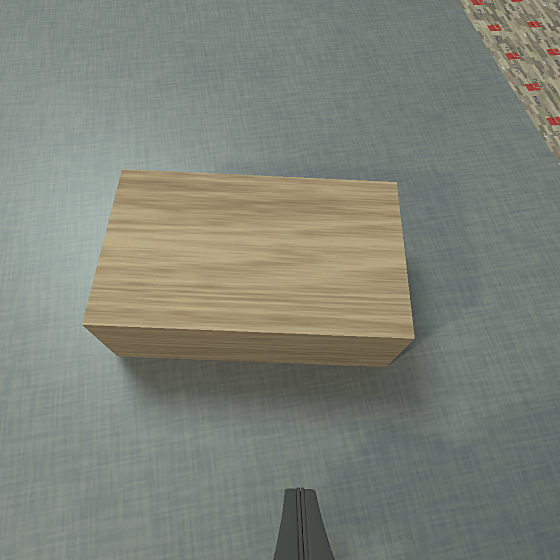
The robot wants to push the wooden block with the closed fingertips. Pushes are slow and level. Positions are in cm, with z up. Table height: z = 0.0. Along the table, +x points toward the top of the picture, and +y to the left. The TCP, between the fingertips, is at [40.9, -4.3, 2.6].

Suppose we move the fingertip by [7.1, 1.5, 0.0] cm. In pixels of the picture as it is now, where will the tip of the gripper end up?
[253, 272]

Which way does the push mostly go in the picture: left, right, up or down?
up

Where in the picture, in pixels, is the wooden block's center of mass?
[256, 269]

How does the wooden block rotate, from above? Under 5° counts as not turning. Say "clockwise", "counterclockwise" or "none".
none

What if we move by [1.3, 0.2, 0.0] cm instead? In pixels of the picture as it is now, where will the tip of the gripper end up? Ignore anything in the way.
[290, 445]

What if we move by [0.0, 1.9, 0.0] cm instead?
[230, 496]

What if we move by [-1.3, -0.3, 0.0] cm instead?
[312, 548]

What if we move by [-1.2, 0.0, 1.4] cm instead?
[304, 551]

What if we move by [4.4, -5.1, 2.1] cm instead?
[479, 326]
